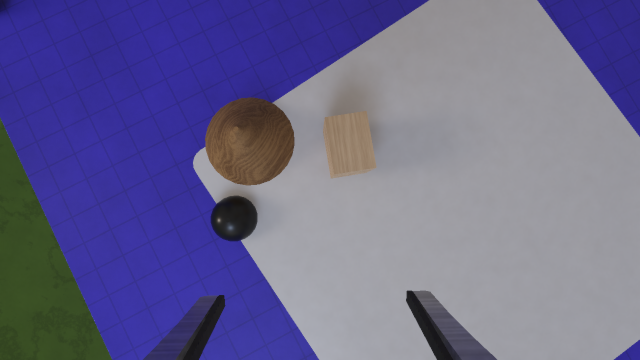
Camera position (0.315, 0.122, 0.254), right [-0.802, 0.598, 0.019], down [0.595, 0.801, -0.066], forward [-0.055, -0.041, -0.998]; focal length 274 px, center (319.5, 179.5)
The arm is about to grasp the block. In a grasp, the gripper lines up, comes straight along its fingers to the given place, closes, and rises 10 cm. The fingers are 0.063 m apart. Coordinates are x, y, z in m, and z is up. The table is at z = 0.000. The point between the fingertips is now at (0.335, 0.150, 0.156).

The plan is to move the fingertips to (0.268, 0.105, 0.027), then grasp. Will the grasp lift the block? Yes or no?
Yes

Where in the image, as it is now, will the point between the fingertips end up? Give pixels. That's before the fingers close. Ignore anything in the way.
(346, 148)

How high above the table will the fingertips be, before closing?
0.027 m

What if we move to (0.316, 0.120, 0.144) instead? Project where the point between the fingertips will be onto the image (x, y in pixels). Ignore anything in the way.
(310, 196)

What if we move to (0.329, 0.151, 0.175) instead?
(334, 314)

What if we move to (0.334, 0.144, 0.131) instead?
(309, 266)

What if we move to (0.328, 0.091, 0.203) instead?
(160, 107)
